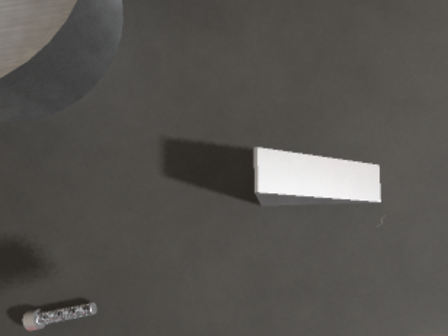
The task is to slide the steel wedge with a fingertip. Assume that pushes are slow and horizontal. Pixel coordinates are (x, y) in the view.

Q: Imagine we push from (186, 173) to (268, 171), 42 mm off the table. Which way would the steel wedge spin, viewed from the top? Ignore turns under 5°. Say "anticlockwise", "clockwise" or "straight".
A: straight

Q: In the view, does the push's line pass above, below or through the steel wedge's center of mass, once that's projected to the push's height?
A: Through it

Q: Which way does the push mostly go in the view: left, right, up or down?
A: right
